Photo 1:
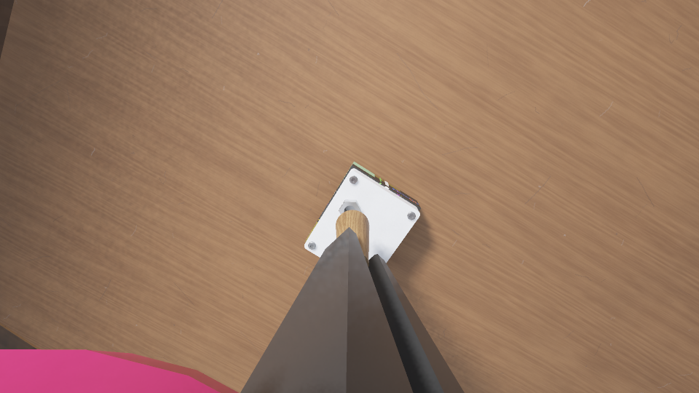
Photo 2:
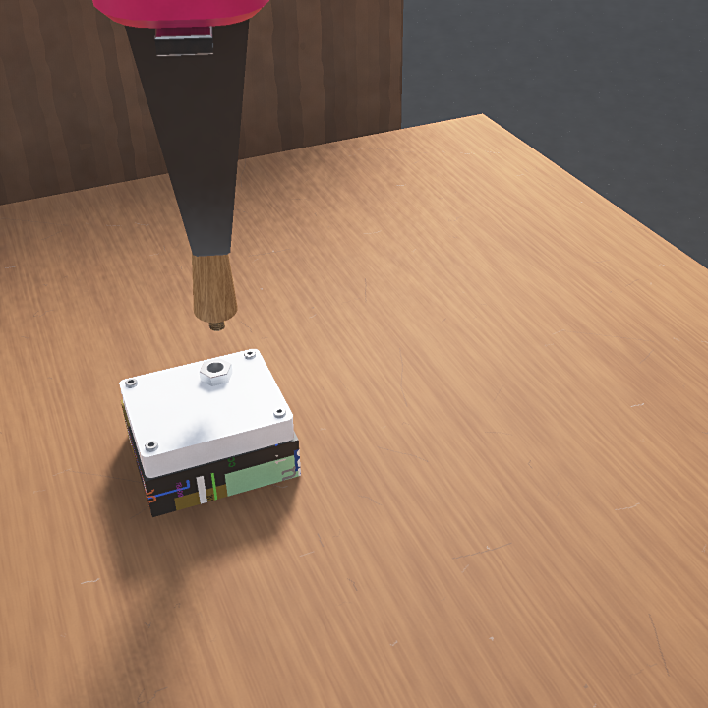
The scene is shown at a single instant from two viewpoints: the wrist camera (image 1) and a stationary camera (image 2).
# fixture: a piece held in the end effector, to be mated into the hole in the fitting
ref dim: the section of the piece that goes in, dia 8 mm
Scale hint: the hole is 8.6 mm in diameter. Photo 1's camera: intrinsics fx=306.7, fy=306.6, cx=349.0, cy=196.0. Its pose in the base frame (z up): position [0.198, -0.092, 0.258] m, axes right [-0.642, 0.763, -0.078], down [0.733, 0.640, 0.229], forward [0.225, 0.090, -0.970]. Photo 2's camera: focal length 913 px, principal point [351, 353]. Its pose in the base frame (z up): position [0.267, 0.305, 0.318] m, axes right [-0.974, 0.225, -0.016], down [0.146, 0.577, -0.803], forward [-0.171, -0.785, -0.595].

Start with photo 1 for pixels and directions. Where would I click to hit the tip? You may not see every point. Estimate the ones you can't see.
[352, 219]
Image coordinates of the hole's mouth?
[349, 211]
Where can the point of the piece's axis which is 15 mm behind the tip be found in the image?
[352, 228]
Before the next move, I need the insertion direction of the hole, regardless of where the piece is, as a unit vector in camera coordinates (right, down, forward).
[0.08, -0.23, 0.97]
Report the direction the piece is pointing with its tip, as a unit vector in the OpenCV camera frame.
[0.00, -0.27, 0.96]
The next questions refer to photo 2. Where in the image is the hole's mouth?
[215, 367]
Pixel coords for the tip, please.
[217, 326]
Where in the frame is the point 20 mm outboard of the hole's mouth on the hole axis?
[211, 334]
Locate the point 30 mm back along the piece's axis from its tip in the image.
[212, 276]
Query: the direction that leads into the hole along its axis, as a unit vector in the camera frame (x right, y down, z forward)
[0.02, 0.80, 0.60]
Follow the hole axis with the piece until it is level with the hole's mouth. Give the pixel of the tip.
[222, 368]
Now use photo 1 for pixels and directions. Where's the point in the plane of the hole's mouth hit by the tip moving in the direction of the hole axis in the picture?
[354, 209]
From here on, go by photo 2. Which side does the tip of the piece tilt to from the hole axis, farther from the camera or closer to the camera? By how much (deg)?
Farther, 5.0 degrees
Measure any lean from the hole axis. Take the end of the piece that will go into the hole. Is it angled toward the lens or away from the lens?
Away from the lens
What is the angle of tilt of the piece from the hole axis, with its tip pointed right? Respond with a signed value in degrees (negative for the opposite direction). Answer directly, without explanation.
-1.1
